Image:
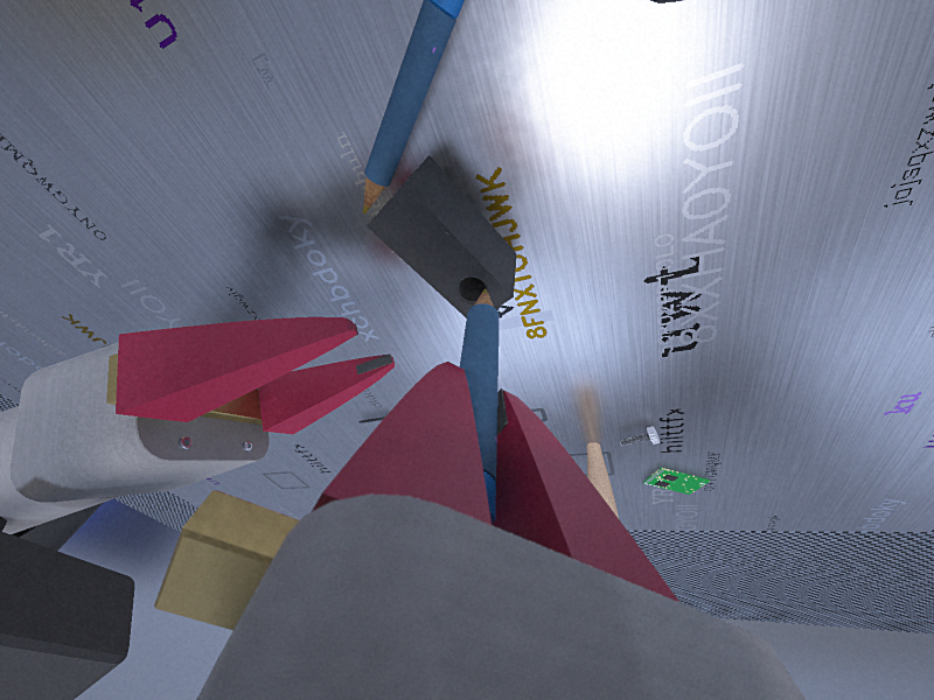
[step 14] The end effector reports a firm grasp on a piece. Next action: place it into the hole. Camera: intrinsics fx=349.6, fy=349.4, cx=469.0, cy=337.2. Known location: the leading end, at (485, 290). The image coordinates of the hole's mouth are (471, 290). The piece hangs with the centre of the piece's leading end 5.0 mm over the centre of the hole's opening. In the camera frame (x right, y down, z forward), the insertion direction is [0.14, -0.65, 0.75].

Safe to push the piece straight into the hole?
Not yet. Swing the piece's rear end 3 degrees to the left and 3 degrees further from the camera, pivoting on its leading end. Shift the piece 6.5 mm to the left and 5.4 mm further from the camera. Then guide it straight in.
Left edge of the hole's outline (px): (457, 287)
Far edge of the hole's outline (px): (469, 302)
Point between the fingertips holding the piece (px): (479, 384)
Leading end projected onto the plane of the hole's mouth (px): (486, 284)
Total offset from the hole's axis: 8.4 mm
